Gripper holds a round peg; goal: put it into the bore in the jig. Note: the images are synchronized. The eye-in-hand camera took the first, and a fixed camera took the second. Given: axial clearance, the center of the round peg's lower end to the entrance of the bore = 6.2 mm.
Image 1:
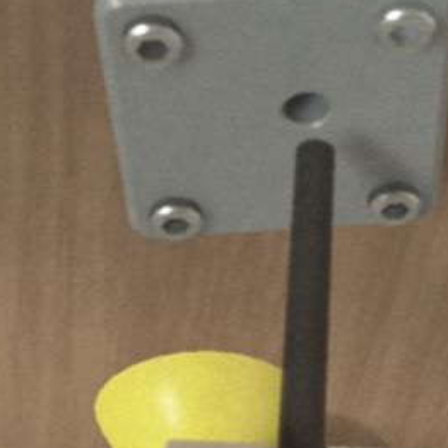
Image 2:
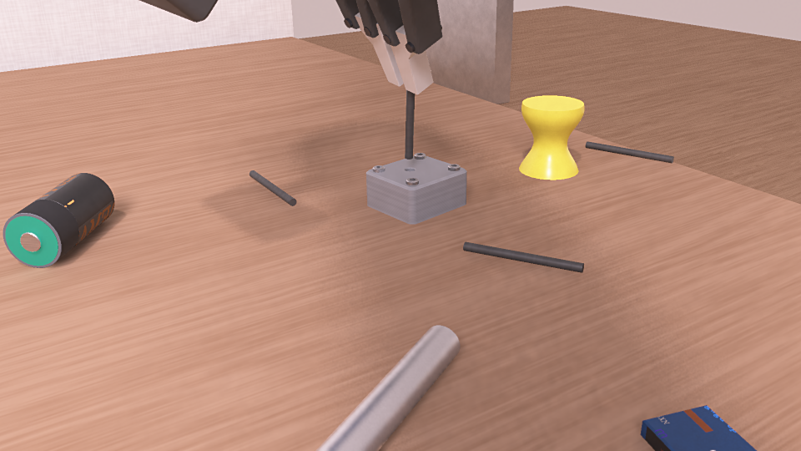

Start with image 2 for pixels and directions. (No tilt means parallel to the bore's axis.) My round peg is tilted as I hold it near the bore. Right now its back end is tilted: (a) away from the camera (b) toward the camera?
b

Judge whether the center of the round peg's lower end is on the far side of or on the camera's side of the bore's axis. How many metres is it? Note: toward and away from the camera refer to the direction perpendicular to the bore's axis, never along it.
0.0000 m

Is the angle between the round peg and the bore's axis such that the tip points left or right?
left
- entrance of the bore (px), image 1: [307, 110]
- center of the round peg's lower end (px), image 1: [315, 152]
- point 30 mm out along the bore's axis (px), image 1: [332, 352]
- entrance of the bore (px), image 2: [410, 169]
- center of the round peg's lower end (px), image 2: [408, 157]
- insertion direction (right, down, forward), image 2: [0.02, 0.91, 0.41]
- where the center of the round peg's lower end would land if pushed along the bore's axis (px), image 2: [409, 169]
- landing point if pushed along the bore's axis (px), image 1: [310, 107]

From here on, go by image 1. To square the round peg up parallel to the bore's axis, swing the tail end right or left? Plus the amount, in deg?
6.5° right

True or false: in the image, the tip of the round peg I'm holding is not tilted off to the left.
True
